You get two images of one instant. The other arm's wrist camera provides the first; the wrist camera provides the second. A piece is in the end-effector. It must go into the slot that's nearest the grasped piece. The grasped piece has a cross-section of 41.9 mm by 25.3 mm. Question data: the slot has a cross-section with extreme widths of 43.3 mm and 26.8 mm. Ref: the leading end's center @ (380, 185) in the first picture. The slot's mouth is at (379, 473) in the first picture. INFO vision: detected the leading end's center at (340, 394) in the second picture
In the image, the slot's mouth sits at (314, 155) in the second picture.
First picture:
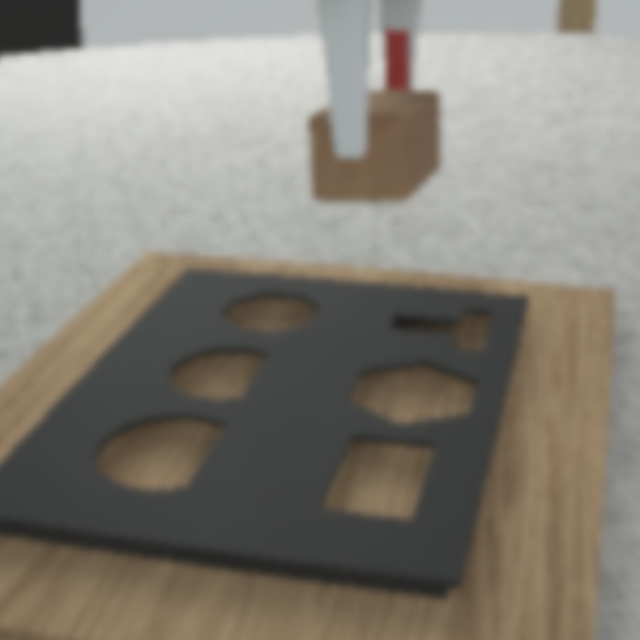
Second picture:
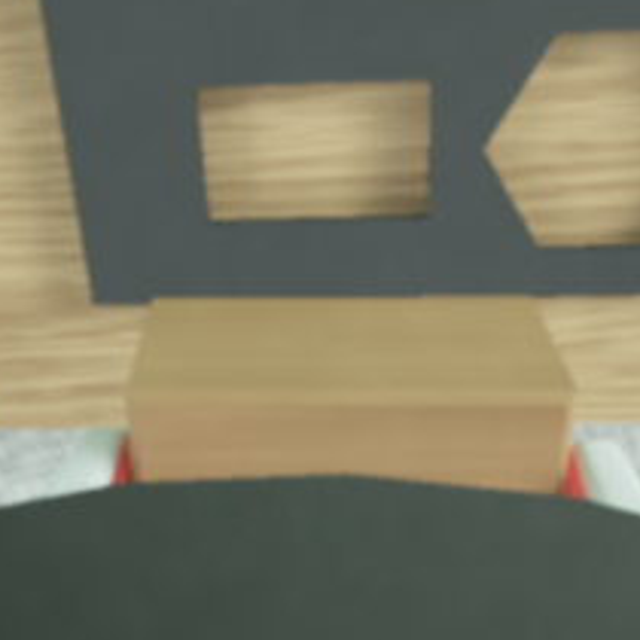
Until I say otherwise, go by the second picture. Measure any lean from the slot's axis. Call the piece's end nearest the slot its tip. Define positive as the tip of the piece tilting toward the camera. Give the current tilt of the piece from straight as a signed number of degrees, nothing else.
-4
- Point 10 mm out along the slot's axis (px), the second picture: (312, 174)
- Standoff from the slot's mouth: 87.4 mm
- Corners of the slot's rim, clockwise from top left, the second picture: (194, 88), (430, 80), (428, 218), (208, 223)
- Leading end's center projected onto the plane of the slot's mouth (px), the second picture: (349, 145)
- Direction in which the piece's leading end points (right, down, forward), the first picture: [0.02, 0.90, 0.44]
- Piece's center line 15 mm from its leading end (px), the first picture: (378, 130)
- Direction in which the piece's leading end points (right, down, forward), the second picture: [-0.01, -0.49, 0.87]
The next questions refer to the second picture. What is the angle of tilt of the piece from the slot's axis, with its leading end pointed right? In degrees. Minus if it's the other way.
-3
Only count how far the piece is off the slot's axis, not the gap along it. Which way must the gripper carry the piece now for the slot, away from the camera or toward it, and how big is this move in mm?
Away from the camera, 2.3 mm.
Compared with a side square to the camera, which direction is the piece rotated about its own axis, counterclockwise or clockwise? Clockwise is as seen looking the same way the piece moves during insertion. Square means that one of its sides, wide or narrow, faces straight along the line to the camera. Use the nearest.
Clockwise
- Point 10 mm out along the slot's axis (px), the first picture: (379, 445)
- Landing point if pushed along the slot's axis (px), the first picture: (379, 462)
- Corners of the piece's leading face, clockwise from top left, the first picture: (316, 201), (359, 169), (438, 170), (405, 203)
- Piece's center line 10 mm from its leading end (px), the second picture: (343, 438)
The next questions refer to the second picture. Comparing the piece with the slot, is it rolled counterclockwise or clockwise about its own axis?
Clockwise
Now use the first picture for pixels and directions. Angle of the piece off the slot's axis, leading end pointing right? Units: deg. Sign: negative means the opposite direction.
3
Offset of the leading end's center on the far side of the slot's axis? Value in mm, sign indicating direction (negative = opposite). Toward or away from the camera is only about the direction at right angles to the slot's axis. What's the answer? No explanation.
6.8
